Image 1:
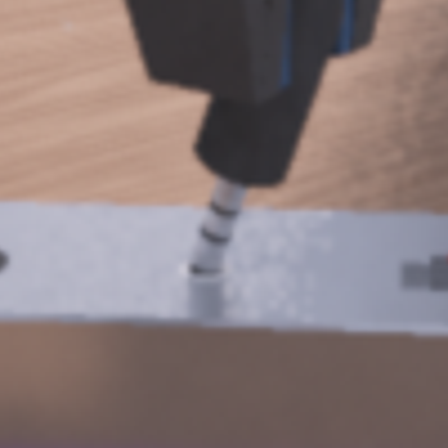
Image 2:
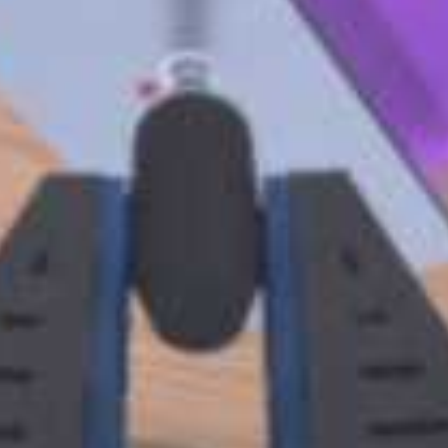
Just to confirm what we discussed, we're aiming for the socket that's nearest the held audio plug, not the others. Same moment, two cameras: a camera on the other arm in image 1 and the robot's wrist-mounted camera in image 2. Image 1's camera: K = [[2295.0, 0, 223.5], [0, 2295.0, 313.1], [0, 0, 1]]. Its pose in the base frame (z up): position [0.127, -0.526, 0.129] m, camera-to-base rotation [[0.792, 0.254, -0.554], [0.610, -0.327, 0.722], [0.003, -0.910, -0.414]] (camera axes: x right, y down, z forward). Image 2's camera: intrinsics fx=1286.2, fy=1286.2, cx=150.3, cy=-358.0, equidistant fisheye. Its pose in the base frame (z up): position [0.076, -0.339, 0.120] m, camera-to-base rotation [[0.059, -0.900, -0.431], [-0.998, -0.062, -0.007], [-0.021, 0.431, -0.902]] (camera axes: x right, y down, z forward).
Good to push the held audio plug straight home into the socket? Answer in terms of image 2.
Not yet. Tilt the held audio plug's rear end 19.5° away from the camera, pivoting on its tip. Then push it straight in.
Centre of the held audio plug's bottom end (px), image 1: (204, 265)
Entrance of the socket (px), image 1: (205, 269)
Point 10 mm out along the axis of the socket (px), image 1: (205, 183)
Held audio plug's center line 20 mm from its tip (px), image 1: (257, 112)
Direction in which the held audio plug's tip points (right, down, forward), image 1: [-0.28, 0.78, 0.56]
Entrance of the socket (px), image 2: (189, 72)
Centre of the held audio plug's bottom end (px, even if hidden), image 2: (190, 76)
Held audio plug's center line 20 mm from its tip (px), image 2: (193, 177)
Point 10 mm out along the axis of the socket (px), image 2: (189, 147)
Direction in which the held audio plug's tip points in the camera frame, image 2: [0.01, -0.11, 0.99]
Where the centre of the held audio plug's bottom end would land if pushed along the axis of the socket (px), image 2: (190, 72)
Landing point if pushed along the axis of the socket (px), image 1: (204, 269)
